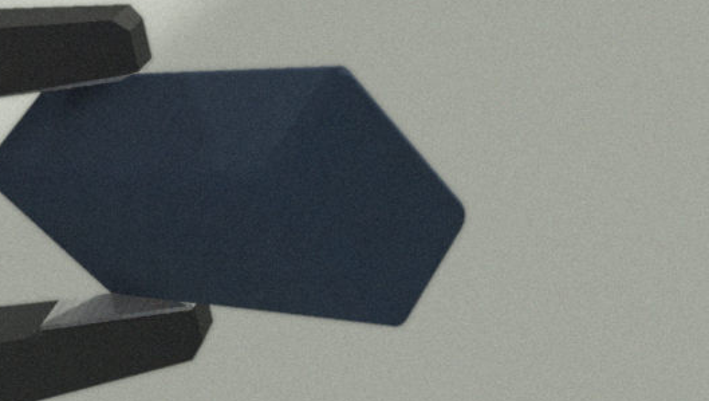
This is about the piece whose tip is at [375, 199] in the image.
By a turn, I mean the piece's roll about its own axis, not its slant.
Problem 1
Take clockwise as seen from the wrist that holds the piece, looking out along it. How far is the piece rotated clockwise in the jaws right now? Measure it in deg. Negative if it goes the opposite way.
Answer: +31

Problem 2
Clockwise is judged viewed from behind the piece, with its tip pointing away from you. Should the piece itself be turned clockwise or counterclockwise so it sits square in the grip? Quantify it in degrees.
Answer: 31° counterclockwise

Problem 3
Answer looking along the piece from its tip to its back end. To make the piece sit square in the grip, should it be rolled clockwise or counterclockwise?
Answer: clockwise
